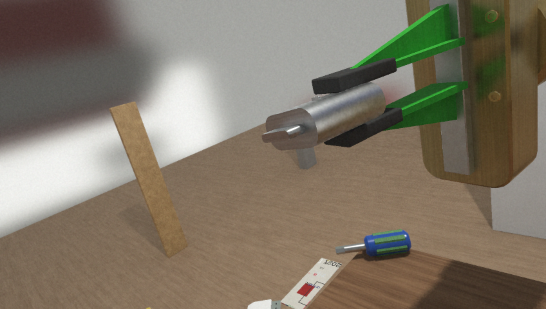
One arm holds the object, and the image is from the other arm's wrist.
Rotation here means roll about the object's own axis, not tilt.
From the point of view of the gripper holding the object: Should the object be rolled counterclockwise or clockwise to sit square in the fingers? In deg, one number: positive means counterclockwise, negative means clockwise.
9

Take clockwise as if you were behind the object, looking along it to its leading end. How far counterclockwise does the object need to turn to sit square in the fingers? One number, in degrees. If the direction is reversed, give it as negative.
9

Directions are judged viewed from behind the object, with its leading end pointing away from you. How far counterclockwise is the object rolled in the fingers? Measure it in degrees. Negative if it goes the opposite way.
-9

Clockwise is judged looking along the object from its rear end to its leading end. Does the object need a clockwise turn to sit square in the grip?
No

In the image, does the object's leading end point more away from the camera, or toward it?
Toward
